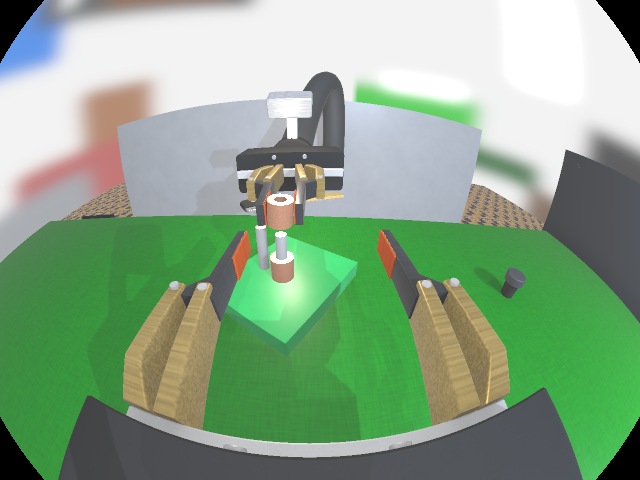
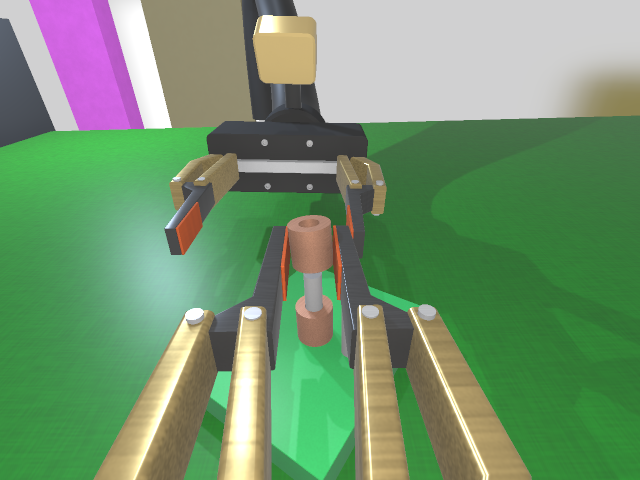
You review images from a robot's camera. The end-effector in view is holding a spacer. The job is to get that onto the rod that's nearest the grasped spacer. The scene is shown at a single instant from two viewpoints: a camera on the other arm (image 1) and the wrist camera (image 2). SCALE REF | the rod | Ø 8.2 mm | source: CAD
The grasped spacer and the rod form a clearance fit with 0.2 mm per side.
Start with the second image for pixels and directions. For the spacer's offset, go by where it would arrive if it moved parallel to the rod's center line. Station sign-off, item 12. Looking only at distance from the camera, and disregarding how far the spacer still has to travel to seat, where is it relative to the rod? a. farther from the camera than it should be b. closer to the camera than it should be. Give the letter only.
b
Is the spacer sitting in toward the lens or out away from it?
in
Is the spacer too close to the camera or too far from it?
Too close
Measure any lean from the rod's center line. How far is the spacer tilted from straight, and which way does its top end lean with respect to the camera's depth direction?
5 degrees, top end away from the camera
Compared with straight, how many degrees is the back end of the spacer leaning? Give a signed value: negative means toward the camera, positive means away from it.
+5°
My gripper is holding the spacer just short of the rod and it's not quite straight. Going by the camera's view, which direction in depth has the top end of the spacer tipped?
Away from the camera
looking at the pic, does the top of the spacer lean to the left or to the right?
left
